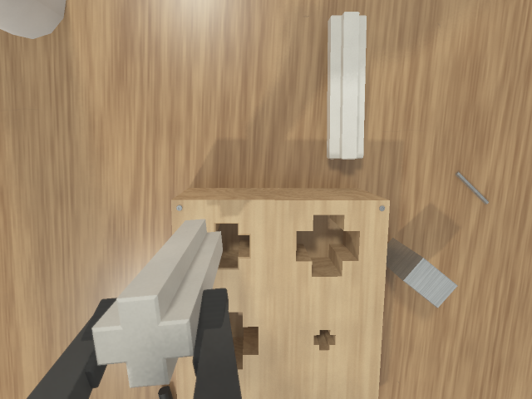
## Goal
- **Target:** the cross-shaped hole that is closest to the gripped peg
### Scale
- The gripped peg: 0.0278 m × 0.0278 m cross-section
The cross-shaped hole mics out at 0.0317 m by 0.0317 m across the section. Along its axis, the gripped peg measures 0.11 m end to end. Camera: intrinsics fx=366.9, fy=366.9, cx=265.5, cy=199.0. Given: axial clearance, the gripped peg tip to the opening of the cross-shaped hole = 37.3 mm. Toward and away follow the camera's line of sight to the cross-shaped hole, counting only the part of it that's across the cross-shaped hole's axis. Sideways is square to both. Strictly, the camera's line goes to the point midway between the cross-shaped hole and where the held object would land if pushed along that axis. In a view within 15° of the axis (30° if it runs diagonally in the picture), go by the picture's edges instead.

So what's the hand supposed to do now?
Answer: Twist the gripped peg 5 deg clockwise, as seen from its rear end. Shift the gripped peg 17.7 mm right and 6.9 mm away from the camera. Then guide it straight in.

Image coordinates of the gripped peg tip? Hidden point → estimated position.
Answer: (198, 242)

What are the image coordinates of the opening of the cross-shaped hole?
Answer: (226, 246)

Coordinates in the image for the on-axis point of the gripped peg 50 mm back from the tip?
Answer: (182, 271)

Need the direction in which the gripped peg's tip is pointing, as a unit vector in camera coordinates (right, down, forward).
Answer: [-0.04, -0.15, 0.99]

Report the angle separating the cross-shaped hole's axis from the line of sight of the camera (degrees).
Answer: 16 deg

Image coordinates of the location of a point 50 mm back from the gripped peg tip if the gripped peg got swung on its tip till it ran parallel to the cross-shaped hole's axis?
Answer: (182, 271)

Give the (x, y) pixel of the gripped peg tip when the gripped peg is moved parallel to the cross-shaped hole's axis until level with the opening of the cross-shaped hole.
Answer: (206, 228)
